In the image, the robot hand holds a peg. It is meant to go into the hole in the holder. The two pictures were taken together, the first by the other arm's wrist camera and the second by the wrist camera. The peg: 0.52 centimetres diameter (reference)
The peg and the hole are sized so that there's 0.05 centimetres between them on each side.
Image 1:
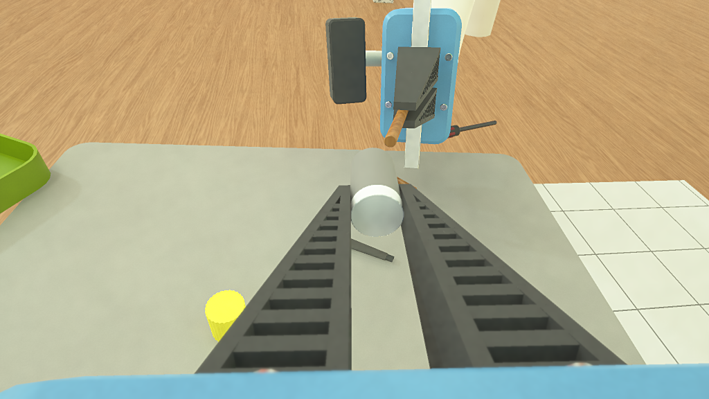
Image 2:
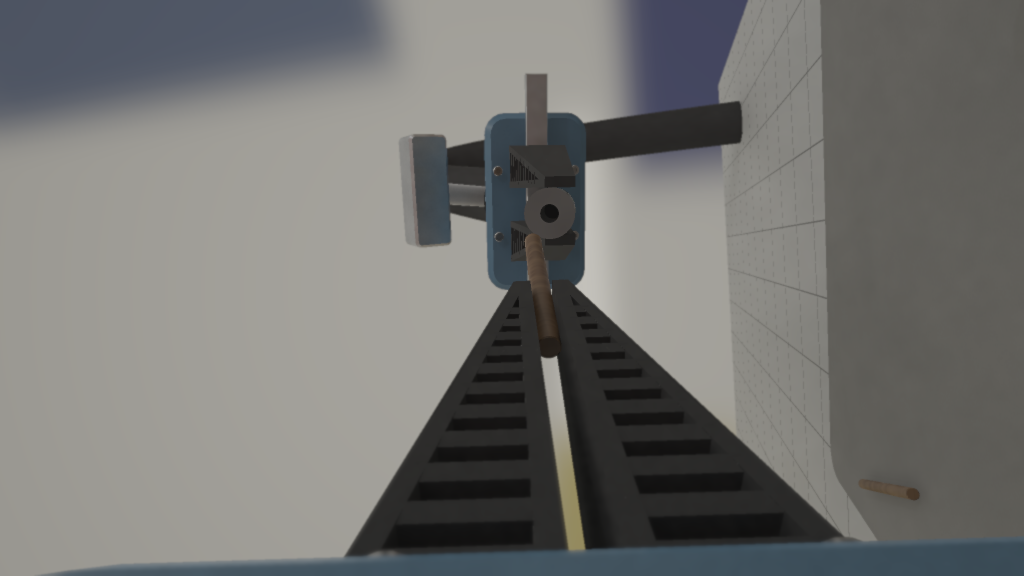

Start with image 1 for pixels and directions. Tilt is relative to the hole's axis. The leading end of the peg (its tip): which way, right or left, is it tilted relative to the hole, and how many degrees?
Left, 11.6°

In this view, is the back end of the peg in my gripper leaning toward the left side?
No

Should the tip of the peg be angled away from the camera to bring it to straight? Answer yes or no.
yes

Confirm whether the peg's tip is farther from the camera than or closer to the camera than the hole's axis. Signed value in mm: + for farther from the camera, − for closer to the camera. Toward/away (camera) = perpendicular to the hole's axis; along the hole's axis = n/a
-3.3

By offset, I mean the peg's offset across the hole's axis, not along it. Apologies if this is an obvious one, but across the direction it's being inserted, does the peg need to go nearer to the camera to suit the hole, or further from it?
further

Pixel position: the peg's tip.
(390, 141)

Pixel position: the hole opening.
(372, 167)

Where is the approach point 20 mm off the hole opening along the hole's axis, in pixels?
(369, 144)

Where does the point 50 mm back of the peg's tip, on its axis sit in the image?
(402, 111)

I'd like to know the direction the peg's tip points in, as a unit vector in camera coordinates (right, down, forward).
[-0.21, 0.44, -0.87]

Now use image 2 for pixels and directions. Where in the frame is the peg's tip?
(532, 241)

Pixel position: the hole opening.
(549, 213)

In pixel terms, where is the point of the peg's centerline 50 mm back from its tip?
(543, 310)

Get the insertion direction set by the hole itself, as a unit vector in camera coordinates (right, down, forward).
[0.11, -0.18, 0.98]

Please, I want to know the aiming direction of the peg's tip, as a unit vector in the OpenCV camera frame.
[-0.01, -0.39, 0.92]

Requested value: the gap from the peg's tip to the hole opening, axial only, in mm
13.2 mm

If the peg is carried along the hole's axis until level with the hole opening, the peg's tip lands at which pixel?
(535, 237)

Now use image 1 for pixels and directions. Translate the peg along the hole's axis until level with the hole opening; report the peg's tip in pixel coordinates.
(393, 156)
